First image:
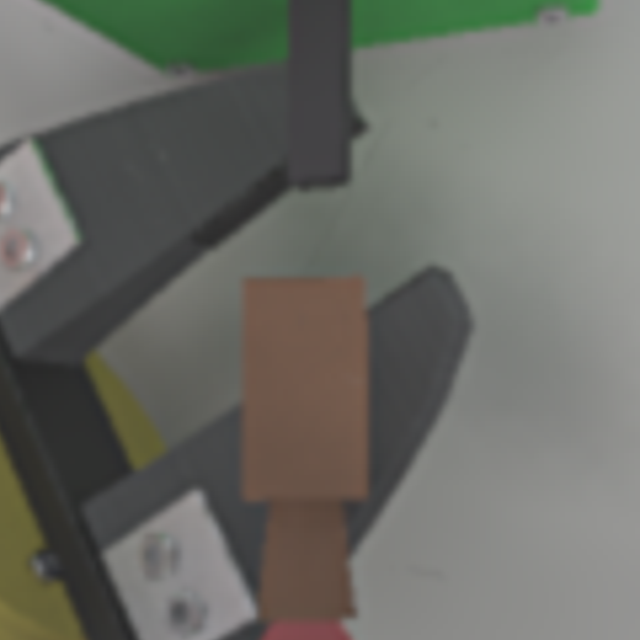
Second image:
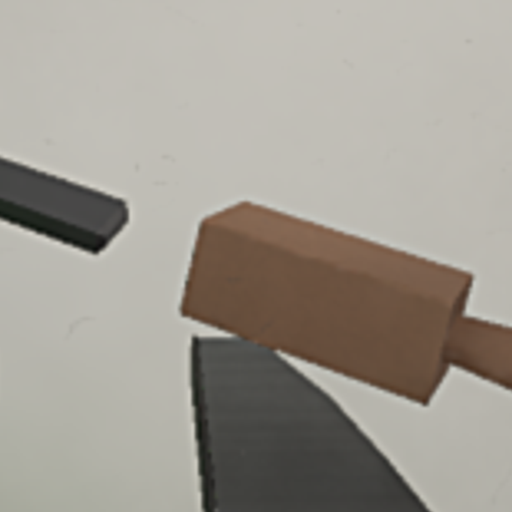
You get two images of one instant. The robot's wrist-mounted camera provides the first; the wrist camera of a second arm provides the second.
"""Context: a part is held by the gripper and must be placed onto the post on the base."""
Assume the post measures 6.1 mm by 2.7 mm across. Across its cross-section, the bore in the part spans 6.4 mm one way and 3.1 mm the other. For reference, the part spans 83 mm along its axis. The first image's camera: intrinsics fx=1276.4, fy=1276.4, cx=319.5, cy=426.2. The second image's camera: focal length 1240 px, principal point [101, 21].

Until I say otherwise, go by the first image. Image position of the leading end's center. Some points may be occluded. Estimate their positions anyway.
[303, 283]
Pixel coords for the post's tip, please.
[319, 188]
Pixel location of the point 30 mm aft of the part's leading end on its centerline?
[306, 574]
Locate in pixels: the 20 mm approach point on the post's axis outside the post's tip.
[318, 377]
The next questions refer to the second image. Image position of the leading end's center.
[211, 254]
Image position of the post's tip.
[117, 229]
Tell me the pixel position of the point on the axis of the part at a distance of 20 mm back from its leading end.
[424, 328]
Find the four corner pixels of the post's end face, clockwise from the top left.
[128, 211], [128, 222], [105, 248], [105, 236]
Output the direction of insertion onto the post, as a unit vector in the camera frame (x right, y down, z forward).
[-0.88, -0.25, 0.41]
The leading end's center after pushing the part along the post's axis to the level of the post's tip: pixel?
[113, 219]
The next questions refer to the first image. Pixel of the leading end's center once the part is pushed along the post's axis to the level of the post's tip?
[304, 184]
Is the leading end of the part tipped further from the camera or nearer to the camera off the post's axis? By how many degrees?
0 degrees
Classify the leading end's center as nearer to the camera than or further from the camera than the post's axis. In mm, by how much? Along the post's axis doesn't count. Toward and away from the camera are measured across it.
Nearer, 1 mm
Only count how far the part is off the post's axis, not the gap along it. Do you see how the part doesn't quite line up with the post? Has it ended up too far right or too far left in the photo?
It's ended up too far left.
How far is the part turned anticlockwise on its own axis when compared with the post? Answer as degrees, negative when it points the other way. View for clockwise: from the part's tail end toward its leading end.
-24
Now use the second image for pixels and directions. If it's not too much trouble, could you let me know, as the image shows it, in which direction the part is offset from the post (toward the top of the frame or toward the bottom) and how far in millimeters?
Toward the top of the frame, 1 mm
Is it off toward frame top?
Yes
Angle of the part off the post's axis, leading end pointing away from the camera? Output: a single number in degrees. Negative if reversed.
-1
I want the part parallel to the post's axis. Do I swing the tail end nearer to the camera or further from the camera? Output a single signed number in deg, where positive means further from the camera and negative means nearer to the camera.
-1
